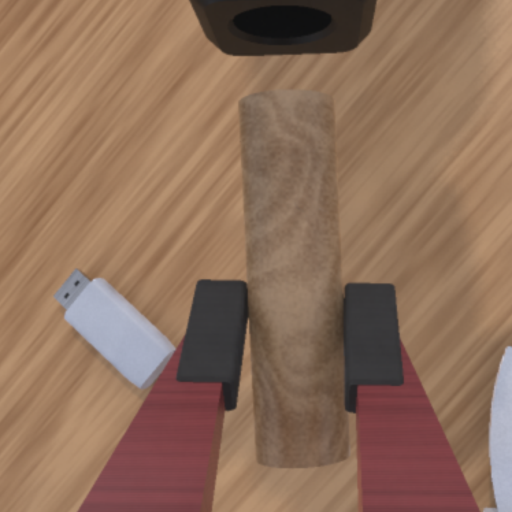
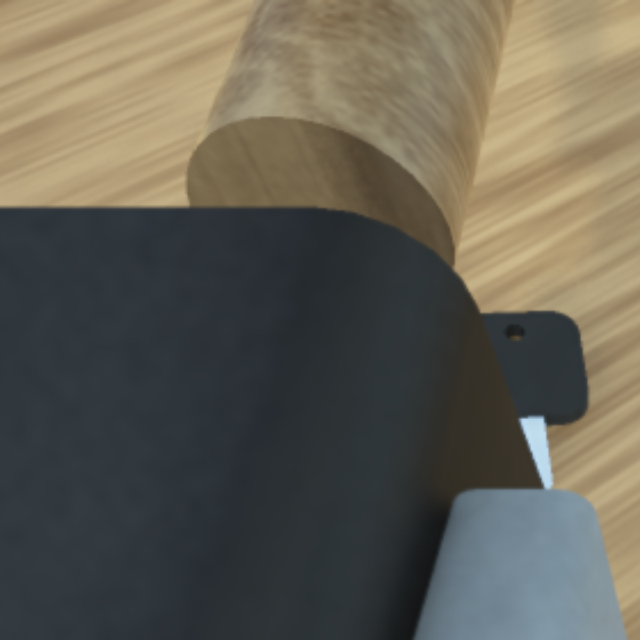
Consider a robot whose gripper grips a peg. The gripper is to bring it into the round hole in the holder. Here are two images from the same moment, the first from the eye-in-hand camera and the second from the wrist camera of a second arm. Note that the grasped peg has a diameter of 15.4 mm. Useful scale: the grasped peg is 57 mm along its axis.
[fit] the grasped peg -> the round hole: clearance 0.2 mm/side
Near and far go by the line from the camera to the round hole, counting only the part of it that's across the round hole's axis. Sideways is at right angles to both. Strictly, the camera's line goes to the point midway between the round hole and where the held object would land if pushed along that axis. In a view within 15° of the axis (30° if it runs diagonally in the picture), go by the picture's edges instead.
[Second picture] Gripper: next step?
It's lined up and straight, so push it straight in.
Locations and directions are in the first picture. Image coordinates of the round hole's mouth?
(282, 26)
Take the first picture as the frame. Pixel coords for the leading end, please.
(286, 102)
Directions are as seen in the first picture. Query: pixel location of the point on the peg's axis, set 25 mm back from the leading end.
(293, 259)
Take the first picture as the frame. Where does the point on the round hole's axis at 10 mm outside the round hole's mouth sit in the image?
(285, 90)
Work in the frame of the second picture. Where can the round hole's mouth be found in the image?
(279, 374)
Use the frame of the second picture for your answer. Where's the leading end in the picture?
(324, 228)
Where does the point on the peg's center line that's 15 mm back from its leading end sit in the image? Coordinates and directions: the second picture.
(372, 74)
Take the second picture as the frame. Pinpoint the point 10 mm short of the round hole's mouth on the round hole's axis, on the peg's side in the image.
(317, 250)
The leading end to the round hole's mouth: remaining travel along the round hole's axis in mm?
12.0 mm
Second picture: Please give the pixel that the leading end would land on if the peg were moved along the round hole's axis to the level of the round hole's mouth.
(279, 374)
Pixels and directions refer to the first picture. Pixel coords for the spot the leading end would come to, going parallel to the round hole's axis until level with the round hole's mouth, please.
(282, 26)
